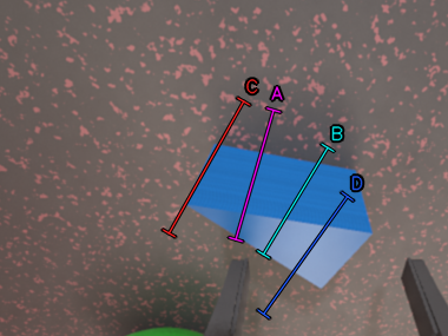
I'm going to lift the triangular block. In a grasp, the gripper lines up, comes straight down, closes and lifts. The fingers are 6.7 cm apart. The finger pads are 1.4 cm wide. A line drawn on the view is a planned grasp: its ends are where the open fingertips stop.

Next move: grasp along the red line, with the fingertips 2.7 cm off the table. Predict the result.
It's held firmly, and lifts cleanly.
